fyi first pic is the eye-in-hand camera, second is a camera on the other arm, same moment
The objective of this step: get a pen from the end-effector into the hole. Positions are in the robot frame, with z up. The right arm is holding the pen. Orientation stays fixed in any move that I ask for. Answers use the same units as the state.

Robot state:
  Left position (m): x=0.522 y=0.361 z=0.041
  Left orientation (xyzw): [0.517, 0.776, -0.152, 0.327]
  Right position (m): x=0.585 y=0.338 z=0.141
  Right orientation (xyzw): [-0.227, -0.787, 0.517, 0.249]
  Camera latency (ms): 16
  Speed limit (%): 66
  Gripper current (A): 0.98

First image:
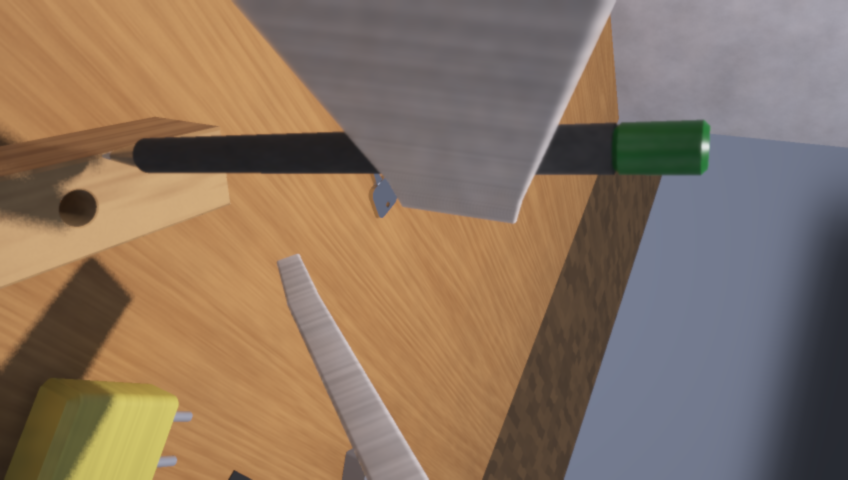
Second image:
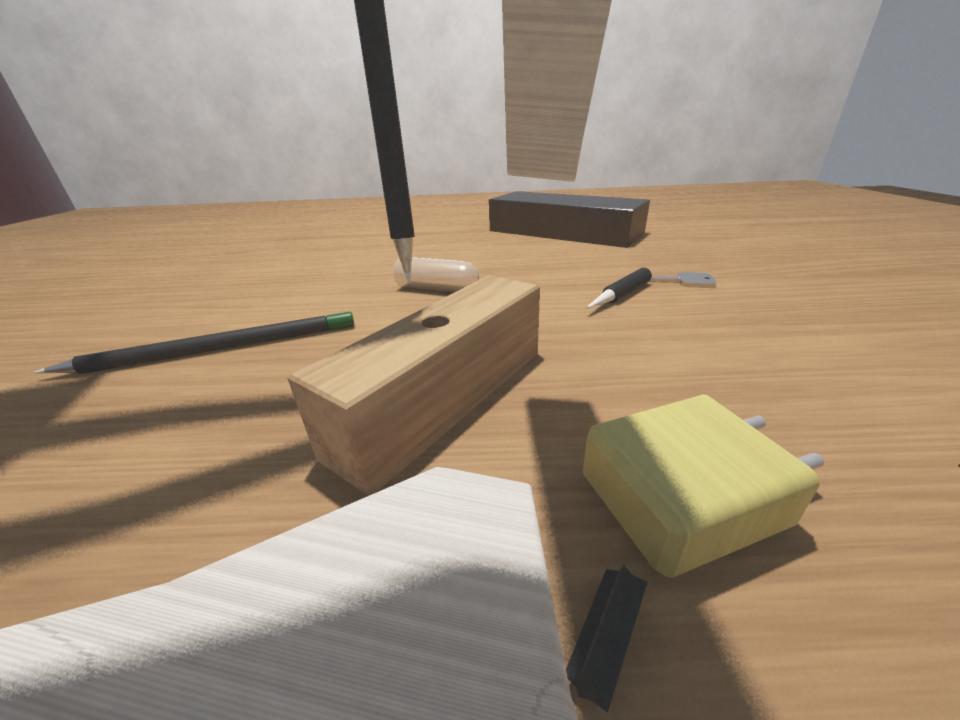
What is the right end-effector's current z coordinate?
0.141 m

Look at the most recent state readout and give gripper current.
0.98 A

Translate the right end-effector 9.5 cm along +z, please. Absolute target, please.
x=0.585 y=0.338 z=0.236
